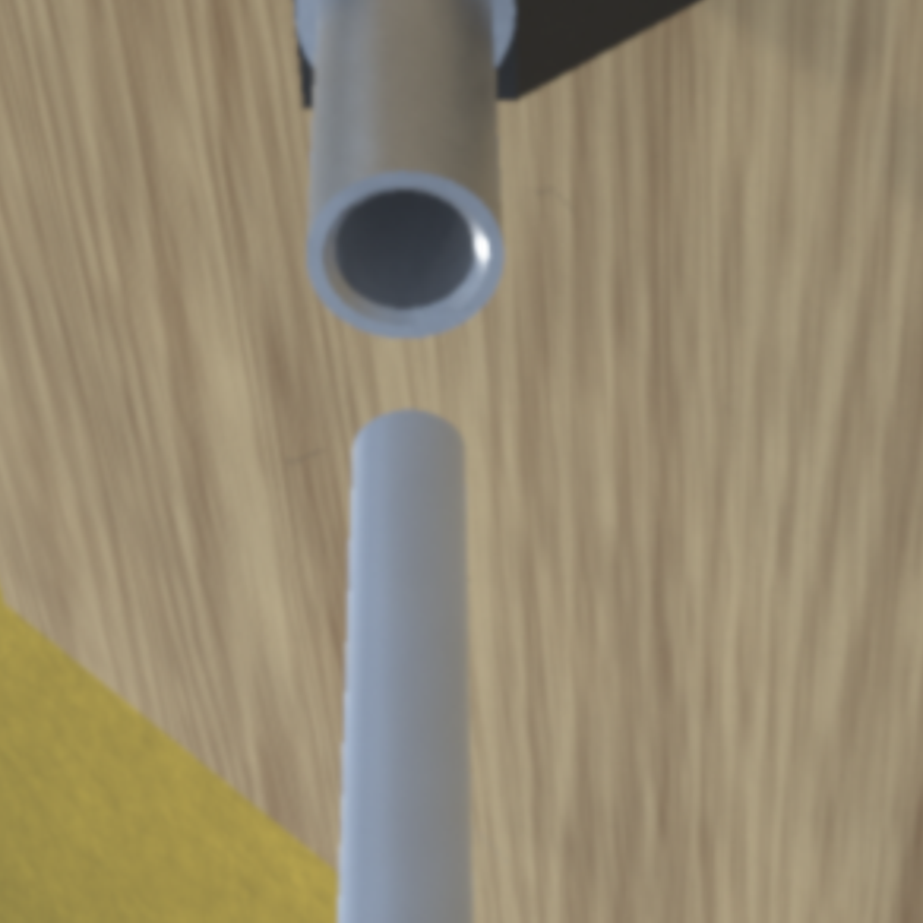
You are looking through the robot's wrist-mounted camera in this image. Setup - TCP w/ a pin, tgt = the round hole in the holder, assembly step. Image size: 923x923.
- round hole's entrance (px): (404, 258)
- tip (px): (409, 453)
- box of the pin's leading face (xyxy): [353, 410, 465, 495]
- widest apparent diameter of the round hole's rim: 142 px
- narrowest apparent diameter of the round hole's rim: 119 px
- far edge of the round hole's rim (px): (405, 316)
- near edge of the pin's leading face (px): (409, 409)
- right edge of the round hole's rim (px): (475, 257)
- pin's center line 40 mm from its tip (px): (406, 849)
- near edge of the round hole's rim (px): (404, 196)
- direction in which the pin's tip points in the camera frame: [0.01, -0.79, 0.61]
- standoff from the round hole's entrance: 12.4 mm
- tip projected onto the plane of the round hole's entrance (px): (409, 355)
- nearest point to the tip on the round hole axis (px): (404, 356)
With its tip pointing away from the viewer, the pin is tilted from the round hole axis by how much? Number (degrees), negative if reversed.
-1
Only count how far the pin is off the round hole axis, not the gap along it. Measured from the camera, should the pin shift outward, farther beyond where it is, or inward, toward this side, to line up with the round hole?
Inward
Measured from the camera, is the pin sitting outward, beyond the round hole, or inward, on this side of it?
Outward
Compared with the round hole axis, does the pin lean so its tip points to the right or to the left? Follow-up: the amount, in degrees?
0°
